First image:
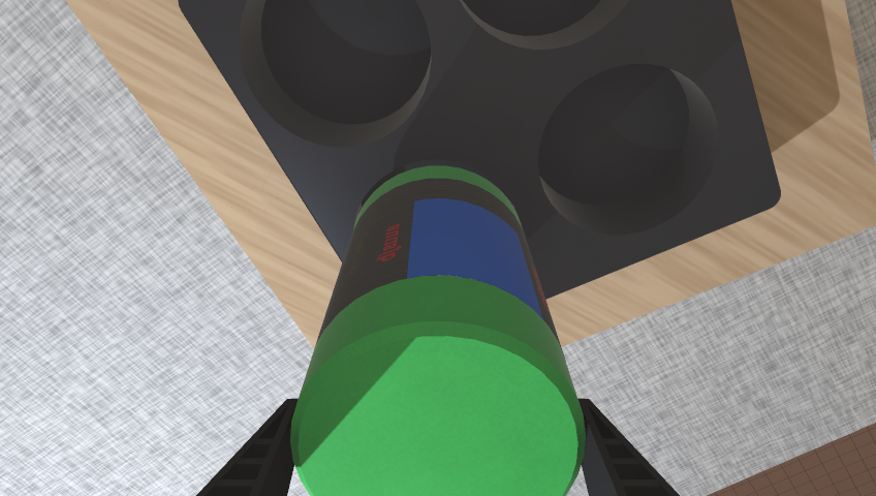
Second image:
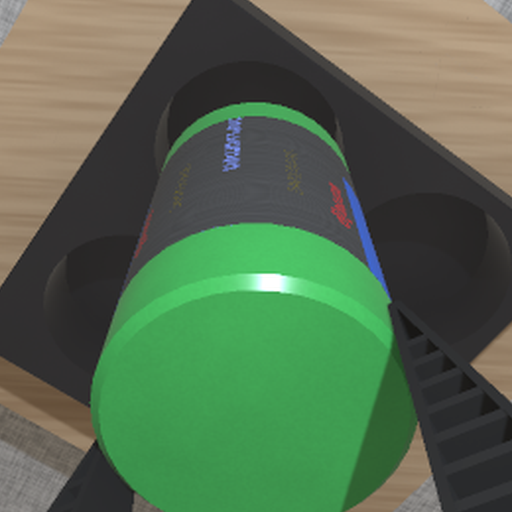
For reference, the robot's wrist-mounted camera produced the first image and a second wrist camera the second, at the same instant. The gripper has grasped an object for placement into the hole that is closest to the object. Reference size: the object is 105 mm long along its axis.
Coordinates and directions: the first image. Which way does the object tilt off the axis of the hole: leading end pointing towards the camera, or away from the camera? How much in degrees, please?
Away, 3 degrees

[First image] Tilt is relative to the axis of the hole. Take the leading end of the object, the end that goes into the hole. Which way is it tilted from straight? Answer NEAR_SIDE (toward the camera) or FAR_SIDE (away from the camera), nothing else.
FAR_SIDE

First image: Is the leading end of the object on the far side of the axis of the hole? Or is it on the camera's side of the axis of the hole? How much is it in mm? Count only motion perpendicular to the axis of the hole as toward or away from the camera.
Camera's side, 6.7 mm

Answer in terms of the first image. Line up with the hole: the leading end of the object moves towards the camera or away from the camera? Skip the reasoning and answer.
Away

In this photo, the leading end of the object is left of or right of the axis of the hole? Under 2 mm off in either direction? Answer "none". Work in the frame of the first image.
none

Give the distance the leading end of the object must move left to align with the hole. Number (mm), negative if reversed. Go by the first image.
0.5
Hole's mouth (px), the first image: [436, 239]
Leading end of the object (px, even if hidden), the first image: [438, 246]
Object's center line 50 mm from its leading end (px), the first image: [438, 317]
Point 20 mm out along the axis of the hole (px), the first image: [436, 263]
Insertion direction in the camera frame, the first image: [0.00, -0.46, 0.89]
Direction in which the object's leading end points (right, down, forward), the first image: [0.00, -0.41, 0.91]
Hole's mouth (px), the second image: [248, 155]
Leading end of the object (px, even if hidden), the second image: [255, 192]
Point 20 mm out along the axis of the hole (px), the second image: [246, 175]
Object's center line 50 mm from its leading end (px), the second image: [255, 271]
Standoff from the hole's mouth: 19.1 mm
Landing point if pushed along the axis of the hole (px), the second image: [256, 172]
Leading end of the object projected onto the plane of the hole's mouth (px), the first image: [438, 223]

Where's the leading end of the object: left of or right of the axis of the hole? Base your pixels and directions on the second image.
Right

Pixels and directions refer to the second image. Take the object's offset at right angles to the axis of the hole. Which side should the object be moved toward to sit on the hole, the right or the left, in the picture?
left

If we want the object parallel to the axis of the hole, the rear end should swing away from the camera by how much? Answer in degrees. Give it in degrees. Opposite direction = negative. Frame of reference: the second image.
-3

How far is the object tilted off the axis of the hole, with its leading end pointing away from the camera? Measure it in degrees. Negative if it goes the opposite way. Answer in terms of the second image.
-3
